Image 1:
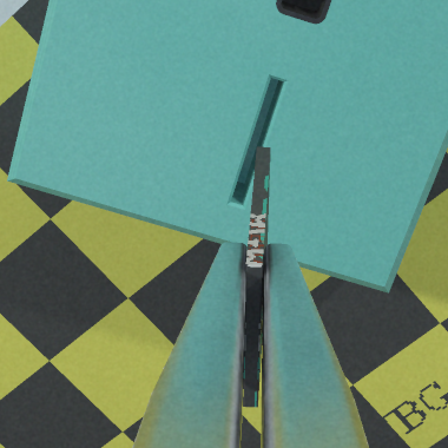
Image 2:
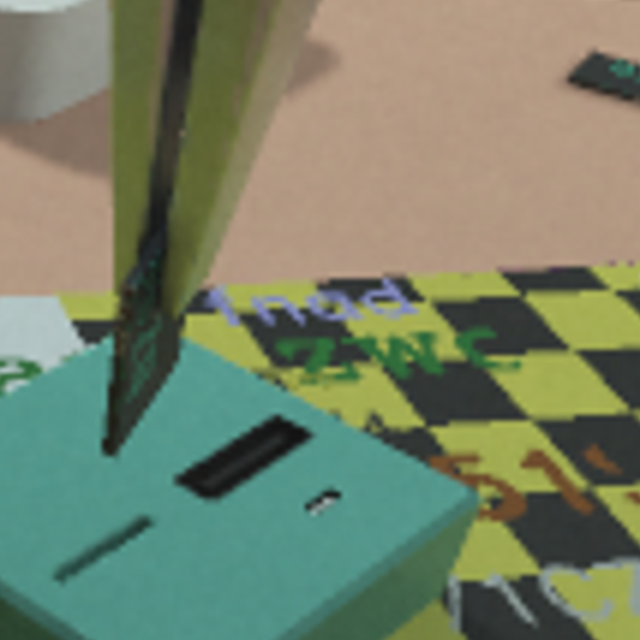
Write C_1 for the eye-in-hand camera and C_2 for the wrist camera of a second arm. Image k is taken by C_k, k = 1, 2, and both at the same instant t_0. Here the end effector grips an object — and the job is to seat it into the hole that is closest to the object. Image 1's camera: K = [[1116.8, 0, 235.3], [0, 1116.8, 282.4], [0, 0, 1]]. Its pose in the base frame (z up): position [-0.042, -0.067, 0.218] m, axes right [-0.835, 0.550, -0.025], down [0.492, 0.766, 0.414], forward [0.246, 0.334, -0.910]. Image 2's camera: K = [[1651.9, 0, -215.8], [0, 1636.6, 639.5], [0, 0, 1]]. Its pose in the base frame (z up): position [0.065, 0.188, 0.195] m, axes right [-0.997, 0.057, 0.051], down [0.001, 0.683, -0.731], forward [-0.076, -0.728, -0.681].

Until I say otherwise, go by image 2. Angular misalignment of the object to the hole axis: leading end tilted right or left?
Right
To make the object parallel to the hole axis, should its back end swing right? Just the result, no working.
Yes
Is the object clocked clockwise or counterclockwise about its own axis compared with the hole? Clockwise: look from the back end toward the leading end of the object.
Counterclockwise
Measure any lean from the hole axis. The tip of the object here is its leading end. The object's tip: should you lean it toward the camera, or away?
toward
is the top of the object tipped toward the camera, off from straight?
yes
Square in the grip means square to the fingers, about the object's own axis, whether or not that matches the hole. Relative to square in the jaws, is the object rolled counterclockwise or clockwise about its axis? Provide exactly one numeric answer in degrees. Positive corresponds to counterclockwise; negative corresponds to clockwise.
0
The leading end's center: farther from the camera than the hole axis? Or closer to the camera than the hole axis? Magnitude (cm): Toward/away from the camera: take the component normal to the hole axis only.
0.24 cm closer
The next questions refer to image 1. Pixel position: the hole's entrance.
(256, 144)
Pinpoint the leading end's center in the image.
(261, 214)
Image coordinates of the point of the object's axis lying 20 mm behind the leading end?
(256, 288)
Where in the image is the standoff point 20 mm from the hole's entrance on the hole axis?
(255, 180)
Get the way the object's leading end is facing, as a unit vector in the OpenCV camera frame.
[0.06, -0.57, 0.82]
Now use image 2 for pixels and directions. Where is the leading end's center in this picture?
(141, 407)
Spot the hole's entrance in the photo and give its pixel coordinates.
(104, 547)
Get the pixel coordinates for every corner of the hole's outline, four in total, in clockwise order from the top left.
(50, 573), (144, 514), (155, 521), (62, 581)
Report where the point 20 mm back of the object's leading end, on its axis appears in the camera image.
(154, 304)
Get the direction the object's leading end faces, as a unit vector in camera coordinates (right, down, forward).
[0.07, 0.63, 0.78]
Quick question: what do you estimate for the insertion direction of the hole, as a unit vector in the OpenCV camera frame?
[-0.05, 0.73, 0.68]
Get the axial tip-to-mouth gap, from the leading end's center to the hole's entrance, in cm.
2.96
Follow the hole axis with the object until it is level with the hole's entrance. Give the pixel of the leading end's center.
(105, 556)
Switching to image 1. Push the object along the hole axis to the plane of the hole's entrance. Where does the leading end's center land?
(262, 155)
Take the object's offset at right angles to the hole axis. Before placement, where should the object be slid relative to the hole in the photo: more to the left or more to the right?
It should be slid more to the left.
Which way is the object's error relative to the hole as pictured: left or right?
Right
